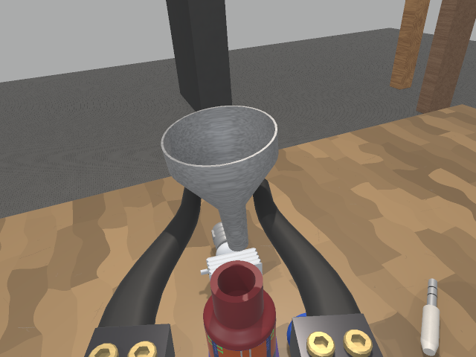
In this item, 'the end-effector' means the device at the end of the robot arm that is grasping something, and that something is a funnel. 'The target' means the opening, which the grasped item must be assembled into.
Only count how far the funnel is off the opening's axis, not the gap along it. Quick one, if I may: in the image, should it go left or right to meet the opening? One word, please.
left
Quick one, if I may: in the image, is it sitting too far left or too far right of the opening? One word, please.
right
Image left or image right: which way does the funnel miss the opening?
Image right
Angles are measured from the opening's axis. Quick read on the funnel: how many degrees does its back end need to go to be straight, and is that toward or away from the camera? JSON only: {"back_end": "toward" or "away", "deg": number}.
{"back_end": "away", "deg": 5.6}
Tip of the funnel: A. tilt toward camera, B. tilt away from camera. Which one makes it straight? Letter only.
A
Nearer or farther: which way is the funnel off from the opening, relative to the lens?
Farther
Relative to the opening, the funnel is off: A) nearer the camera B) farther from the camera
B
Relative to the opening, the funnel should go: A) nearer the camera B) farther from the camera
A
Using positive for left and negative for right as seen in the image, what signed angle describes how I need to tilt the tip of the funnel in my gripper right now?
3.6°
